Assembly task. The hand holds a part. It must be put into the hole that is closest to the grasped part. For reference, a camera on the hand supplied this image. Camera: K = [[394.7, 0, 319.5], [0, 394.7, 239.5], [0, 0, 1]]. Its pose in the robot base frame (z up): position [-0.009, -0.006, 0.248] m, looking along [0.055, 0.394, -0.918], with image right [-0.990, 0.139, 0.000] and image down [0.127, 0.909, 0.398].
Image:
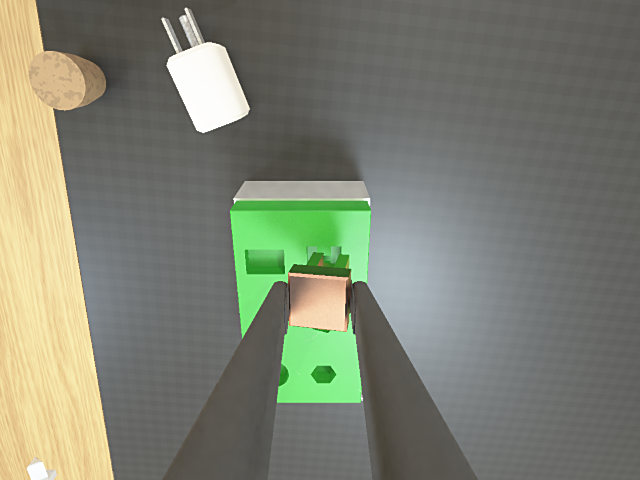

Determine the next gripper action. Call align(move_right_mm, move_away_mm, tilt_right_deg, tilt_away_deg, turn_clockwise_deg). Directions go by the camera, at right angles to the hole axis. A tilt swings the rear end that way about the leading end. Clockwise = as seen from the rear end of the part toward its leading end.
align(-3.5, 2.0, 11, 5, 0)

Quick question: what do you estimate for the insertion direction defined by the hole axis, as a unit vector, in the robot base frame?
[0.00, 0.00, -1.00]

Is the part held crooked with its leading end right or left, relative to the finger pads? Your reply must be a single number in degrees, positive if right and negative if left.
11

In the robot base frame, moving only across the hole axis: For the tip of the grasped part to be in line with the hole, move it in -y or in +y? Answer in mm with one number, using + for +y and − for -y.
1.6
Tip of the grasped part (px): (331,270)
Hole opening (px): (324,262)
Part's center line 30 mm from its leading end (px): (320,296)
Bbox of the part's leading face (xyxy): [313, 252, 349, 287]
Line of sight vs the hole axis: 27°
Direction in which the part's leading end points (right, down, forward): [0.19, -0.32, 0.93]
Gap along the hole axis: 13.5 mm
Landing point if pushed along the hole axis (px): (330,258)
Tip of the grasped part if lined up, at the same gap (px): (324,273)
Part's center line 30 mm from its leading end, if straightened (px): (332,301)
